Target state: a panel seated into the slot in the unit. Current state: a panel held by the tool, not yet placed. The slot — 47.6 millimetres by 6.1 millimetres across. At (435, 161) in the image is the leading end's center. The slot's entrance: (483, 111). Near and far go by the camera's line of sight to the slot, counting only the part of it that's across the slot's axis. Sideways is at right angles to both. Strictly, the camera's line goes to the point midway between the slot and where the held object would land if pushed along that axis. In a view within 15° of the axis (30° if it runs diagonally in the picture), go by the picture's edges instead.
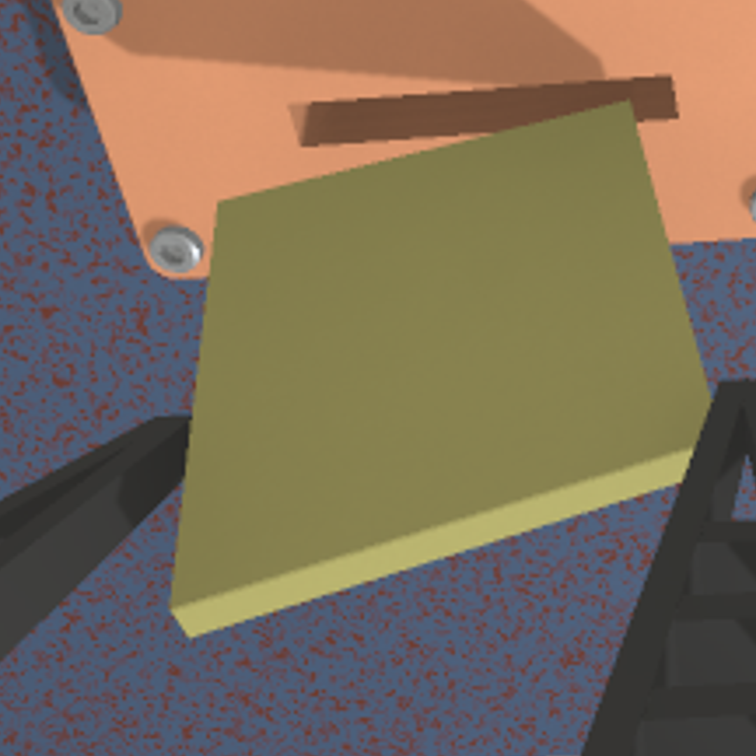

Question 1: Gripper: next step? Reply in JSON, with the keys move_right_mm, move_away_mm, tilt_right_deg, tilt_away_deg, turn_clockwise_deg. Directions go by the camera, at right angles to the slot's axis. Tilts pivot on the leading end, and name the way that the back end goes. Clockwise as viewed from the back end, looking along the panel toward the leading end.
{"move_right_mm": 1.9, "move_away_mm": -1.9, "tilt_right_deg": -22, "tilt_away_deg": 1, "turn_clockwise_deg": 0}
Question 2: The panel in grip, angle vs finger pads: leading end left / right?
Left
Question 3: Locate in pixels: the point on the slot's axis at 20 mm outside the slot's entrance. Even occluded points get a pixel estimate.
(432, 202)
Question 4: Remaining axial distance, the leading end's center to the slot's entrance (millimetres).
10.7 mm
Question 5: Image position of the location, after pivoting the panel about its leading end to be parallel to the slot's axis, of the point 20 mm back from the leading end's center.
(373, 265)
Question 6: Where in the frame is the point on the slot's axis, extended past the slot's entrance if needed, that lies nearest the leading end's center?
(457, 157)
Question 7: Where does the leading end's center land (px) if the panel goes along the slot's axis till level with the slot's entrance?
(462, 115)
